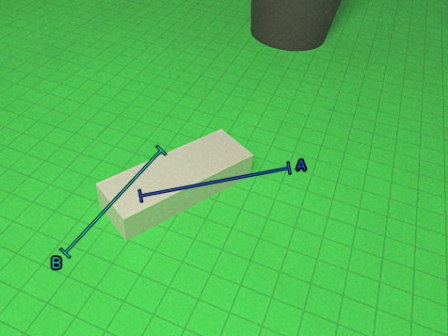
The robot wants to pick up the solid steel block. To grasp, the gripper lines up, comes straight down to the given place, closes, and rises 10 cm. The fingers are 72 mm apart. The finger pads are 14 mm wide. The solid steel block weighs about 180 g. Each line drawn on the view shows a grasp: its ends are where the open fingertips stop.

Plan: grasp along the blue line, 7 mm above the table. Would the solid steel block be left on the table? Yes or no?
Yes
